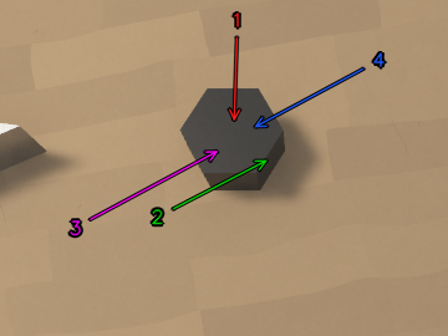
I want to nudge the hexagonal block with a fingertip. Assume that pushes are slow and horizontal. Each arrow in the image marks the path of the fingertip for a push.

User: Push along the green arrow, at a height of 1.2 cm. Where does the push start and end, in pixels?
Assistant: From [173, 208] to [265, 160]

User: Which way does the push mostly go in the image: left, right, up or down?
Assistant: right

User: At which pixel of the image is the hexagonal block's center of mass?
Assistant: [234, 140]

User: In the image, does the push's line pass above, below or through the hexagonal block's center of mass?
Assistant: Below it

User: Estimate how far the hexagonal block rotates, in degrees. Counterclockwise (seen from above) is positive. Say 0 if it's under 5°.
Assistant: 53
